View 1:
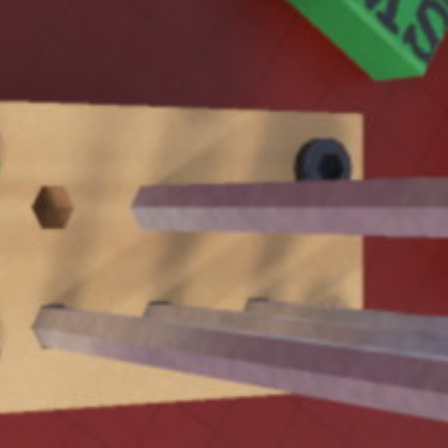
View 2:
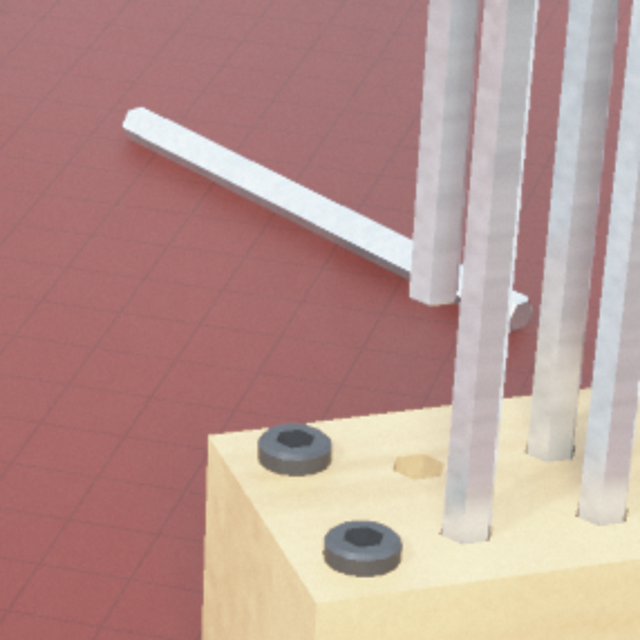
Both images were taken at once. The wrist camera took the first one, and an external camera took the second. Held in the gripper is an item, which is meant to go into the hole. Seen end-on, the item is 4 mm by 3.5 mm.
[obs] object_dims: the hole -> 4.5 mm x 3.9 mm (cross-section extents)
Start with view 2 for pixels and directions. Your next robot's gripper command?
It's lined up and straight, so guide it straight in.
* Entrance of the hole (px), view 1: (53, 207)
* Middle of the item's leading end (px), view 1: (149, 207)
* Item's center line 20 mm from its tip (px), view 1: (320, 207)
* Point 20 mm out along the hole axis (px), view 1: (186, 207)
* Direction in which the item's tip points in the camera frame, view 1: [-0.40, 0.00, 0.92]
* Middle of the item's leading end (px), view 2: (433, 296)
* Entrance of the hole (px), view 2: (418, 466)
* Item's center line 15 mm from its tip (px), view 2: (447, 112)
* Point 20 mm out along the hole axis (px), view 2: (435, 234)
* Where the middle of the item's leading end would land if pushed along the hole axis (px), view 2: (420, 466)
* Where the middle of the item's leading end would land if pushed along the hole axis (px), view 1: (54, 207)
